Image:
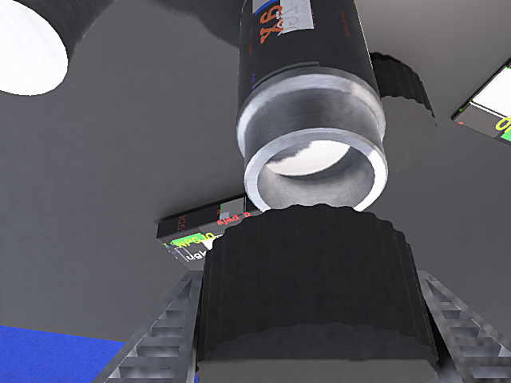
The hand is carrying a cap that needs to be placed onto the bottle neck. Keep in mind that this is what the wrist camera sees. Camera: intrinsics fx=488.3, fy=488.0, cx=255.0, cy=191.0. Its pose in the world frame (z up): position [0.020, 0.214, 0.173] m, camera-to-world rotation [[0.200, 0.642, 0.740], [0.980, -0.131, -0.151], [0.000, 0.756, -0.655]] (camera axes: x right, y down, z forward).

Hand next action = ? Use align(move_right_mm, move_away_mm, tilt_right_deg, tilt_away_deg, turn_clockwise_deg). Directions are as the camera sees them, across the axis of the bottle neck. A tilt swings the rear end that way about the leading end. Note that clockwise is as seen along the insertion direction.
align(4.1, 6.3, 0, 0, 0)
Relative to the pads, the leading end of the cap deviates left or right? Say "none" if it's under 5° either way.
none
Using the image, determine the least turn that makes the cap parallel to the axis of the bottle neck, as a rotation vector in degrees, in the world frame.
[0, 0, 0]
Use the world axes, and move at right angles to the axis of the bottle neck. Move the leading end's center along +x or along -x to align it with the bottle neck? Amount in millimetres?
+x, 6.5 mm
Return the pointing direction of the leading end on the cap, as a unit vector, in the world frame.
[0.00, 0.00, -1.00]
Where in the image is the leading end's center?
(306, 268)
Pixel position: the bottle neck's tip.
(315, 183)
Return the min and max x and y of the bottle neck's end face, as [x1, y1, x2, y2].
[247, 132, 384, 224]
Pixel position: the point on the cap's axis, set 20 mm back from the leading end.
(313, 356)
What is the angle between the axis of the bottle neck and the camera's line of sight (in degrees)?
49°
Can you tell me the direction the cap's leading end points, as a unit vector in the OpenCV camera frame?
[0.00, -0.76, 0.66]
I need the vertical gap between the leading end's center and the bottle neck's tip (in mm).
30.5 mm
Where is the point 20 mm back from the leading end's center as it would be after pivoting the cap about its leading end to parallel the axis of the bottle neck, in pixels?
(313, 356)
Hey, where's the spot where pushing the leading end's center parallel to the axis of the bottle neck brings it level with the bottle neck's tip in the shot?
(298, 169)
